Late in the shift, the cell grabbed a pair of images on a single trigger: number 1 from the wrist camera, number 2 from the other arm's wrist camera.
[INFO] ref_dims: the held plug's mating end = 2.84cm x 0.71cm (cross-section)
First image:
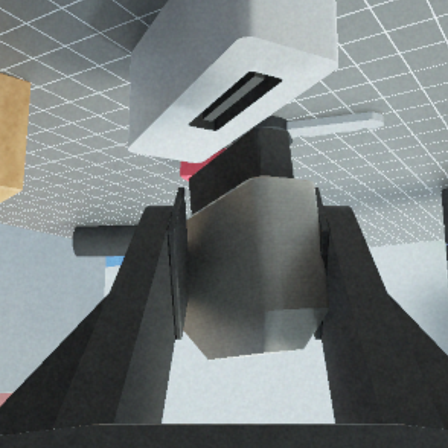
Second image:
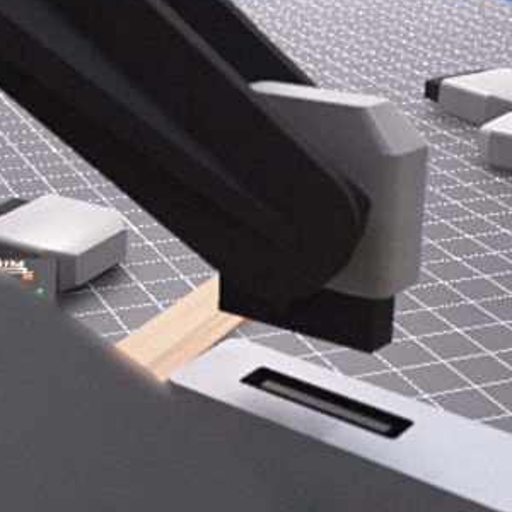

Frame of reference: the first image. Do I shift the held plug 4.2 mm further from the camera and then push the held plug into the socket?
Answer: Not yet. Swing the held plug's rear end 5° to the left, pivoting on its leading end. Then make that move, and push it straight in.
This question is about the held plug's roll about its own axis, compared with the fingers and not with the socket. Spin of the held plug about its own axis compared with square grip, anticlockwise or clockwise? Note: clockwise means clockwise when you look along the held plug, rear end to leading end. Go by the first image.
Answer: clockwise
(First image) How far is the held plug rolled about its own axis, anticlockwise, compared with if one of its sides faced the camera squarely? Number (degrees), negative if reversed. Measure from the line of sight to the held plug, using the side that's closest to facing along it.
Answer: -30
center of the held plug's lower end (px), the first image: (234, 156)
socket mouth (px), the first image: (231, 104)
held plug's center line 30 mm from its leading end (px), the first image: (248, 313)
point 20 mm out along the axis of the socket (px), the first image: (231, 199)
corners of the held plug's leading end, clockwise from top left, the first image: (186, 178), (255, 125), (290, 130), (217, 181)
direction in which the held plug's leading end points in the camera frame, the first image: [-0.09, -0.97, 0.22]
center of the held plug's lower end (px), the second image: (302, 325)
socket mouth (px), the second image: (324, 400)
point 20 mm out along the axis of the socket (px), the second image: (331, 286)
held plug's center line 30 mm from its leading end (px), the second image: (310, 140)
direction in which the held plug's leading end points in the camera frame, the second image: [0.00, 0.97, 0.25]
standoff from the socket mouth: 12.6 mm
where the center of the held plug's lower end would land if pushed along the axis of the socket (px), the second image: (297, 396)
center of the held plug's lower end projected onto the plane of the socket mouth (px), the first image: (233, 95)
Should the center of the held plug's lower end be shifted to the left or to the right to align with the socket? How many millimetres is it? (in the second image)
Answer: right, 4.1 mm
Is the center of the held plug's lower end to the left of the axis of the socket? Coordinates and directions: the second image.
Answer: yes
